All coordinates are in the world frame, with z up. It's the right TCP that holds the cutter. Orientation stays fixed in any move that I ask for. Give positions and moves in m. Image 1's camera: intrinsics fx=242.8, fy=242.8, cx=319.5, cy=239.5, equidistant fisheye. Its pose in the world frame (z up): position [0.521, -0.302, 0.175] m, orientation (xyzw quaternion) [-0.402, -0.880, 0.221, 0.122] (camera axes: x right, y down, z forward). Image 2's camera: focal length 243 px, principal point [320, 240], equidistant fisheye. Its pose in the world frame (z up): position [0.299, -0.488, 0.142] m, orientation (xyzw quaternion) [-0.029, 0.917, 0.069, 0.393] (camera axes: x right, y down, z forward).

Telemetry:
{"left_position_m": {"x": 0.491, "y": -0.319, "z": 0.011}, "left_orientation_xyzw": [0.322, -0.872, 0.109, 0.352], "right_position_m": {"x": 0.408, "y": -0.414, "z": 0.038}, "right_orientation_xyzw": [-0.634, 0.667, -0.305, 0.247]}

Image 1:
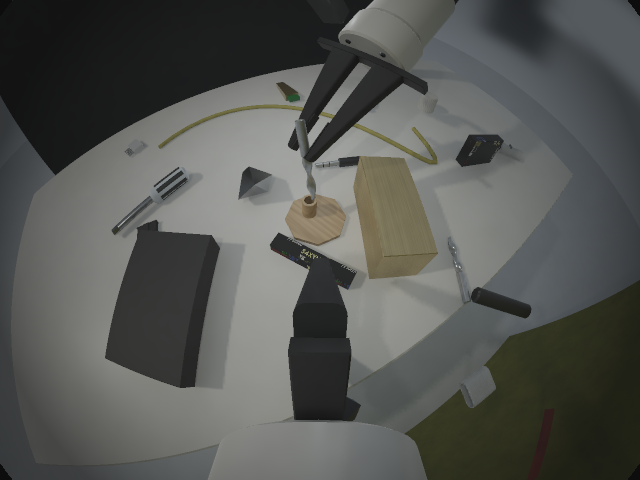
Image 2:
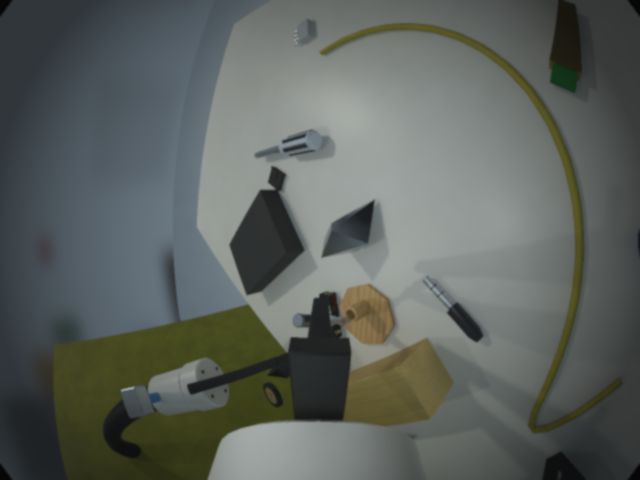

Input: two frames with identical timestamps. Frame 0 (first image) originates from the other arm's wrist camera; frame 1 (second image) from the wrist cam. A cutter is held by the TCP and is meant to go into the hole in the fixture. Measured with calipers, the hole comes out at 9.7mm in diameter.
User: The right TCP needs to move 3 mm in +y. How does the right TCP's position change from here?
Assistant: {"x": 0.000, "y": 0.003, "z": 0.000}
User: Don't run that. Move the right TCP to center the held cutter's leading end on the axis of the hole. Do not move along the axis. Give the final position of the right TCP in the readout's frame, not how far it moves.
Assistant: {"x": 0.409, "y": -0.418, "z": 0.038}
